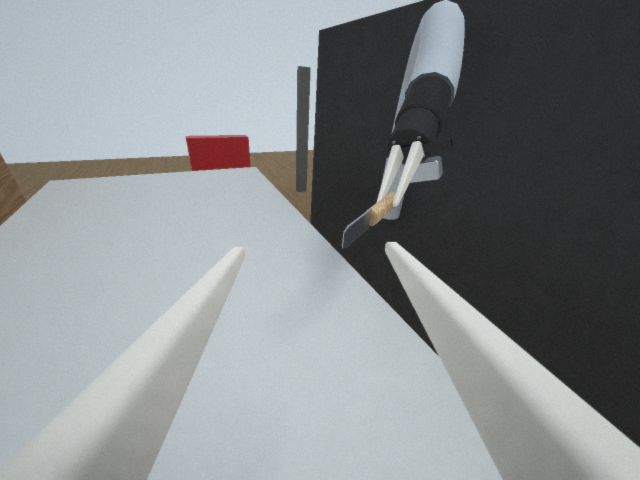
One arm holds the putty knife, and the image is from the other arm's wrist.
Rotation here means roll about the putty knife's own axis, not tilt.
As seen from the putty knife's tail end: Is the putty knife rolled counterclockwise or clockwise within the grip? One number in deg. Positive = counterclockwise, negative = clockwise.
18
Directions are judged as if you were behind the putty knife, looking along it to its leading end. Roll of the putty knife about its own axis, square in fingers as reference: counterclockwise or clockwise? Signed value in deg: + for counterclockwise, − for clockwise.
18
